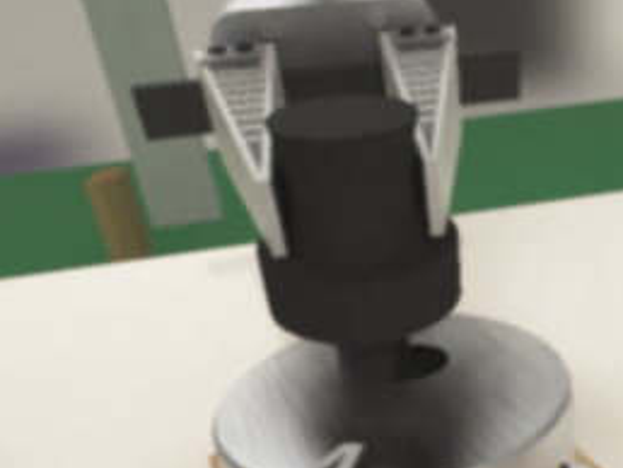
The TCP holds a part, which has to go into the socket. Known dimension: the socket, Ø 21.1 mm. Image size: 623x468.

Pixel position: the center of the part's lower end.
(375, 363)
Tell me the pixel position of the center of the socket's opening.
(410, 361)
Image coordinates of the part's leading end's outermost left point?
(340, 368)
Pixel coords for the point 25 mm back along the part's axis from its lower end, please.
(364, 279)
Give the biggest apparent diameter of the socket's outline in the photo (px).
78 px
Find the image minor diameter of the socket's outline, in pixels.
35 px
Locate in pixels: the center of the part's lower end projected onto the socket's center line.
(409, 357)
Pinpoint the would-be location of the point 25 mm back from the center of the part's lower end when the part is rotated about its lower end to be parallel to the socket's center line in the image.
(360, 275)
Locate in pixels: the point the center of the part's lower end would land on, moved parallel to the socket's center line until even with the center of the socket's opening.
(376, 367)
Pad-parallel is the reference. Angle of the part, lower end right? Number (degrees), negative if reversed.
-2
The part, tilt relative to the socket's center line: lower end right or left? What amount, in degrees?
left, 2°
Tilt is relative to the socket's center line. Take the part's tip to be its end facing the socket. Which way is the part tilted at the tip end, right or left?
Left
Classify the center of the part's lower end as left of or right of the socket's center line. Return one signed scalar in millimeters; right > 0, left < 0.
-9.2
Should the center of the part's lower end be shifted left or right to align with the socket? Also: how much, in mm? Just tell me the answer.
right, 9.2 mm
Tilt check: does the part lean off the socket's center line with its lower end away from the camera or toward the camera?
away
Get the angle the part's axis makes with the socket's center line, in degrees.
7°
